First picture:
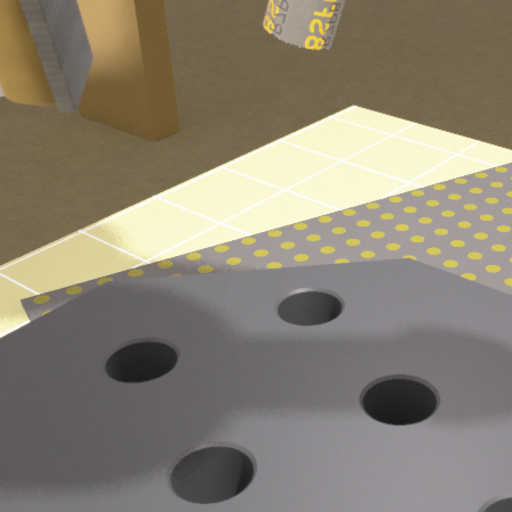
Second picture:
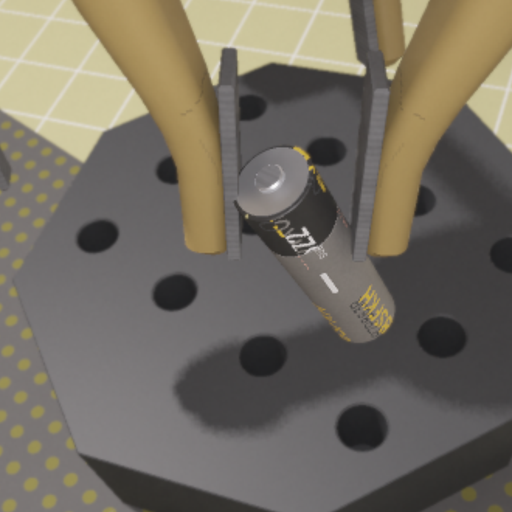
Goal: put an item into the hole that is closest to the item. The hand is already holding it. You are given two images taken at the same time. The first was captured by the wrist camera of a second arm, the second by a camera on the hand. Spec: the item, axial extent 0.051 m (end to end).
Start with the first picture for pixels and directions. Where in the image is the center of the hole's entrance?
(309, 306)

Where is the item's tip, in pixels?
(296, 36)

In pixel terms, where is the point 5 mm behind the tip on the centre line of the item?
(303, 12)

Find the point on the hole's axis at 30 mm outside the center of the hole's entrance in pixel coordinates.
(303, 191)

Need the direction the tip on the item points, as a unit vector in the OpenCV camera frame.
[-0.32, 0.81, 0.48]

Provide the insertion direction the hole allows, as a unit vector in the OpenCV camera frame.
[0.00, 0.86, 0.52]

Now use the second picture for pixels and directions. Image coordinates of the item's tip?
(363, 313)

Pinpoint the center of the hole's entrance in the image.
(362, 426)

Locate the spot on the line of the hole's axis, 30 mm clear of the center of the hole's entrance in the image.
(362, 379)

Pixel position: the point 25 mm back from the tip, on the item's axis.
(324, 257)

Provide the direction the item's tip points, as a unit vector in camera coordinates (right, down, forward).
[0.39, 0.35, 0.86]

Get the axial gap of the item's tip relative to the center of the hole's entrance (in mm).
63.9

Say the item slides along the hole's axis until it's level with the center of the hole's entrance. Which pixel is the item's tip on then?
(363, 431)

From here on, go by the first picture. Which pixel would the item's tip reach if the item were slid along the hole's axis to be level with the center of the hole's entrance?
(311, 302)

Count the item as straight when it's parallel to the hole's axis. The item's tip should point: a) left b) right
b

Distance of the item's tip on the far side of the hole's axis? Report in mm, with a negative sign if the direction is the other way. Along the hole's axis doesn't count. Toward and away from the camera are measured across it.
1.6

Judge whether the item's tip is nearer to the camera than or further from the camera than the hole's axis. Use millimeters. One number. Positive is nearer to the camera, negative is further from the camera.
-1.6
